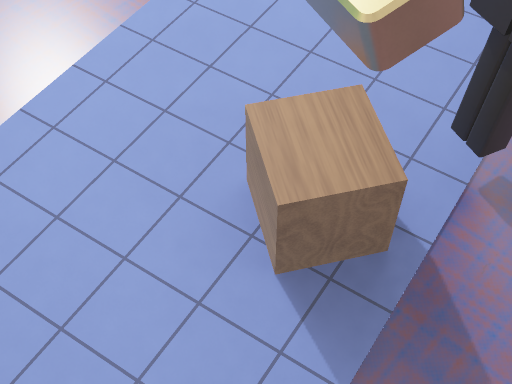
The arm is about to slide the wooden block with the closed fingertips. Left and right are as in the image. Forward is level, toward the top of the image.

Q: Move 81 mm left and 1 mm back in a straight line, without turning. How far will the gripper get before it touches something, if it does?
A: About 44 mm
